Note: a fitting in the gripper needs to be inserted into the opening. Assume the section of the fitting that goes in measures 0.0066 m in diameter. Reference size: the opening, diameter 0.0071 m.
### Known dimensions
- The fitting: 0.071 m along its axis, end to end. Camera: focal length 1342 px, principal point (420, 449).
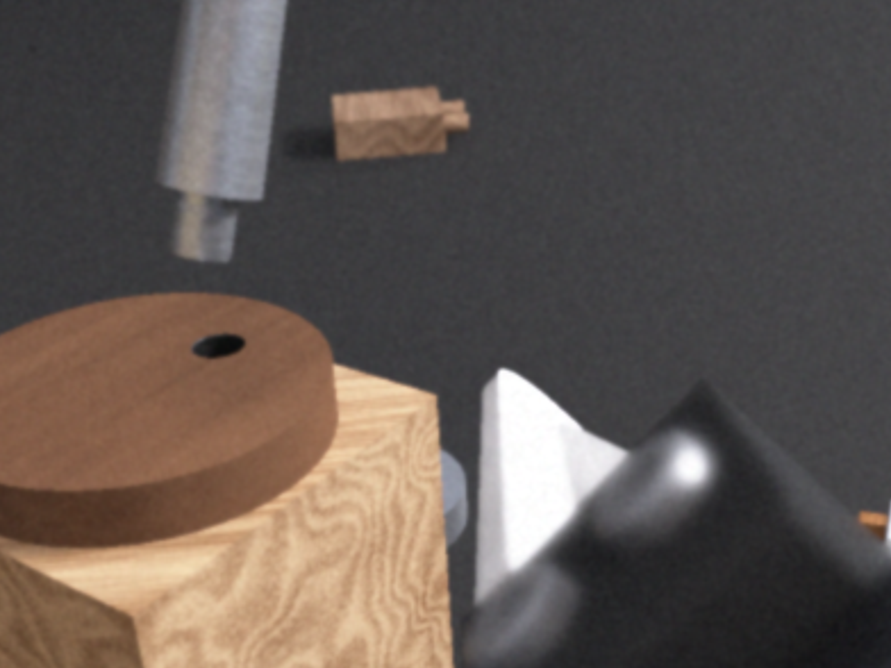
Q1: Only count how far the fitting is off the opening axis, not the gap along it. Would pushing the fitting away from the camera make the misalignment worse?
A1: No

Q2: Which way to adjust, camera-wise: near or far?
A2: Far.

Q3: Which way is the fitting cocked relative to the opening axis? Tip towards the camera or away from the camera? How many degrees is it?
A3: 13 deg towards

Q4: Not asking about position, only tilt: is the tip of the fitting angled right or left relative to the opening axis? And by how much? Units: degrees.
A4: 17 deg left

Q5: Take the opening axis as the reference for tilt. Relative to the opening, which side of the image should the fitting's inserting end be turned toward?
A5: Right

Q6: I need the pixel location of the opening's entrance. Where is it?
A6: (218, 345)

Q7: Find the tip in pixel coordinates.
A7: (199, 256)

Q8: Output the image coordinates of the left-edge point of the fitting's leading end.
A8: (168, 251)

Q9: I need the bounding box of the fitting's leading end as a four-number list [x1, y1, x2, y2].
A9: [168, 249, 229, 262]

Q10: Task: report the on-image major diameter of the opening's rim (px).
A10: 52

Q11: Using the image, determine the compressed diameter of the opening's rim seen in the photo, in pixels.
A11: 23

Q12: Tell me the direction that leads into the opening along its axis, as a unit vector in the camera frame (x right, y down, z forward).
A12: [0.06, 0.85, 0.52]

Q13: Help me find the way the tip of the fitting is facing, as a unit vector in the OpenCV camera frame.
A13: [-0.18, 0.95, 0.26]

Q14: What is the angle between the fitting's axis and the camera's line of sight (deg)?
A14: 81

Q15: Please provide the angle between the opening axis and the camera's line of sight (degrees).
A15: 64

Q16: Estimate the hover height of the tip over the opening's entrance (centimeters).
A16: 2.56

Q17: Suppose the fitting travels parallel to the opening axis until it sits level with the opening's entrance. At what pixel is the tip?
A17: (231, 458)
